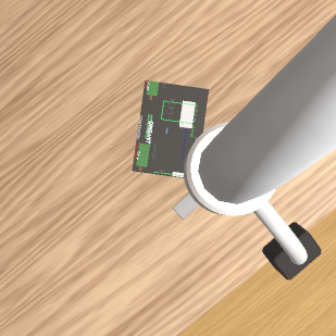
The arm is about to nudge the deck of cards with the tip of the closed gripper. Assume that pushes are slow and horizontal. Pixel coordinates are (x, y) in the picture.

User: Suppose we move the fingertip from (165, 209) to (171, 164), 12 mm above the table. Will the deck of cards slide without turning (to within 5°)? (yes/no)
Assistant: yes
